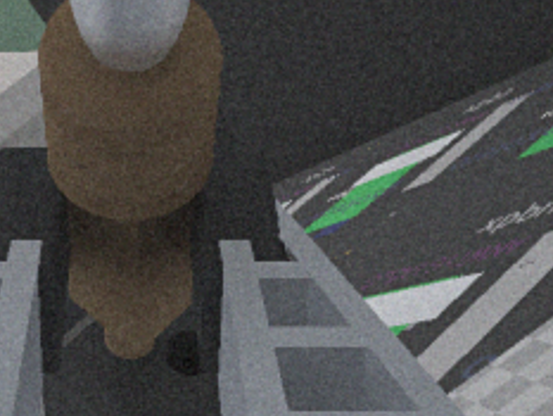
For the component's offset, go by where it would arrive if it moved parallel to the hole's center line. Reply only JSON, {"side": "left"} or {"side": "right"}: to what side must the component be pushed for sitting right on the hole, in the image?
{"side": "right"}
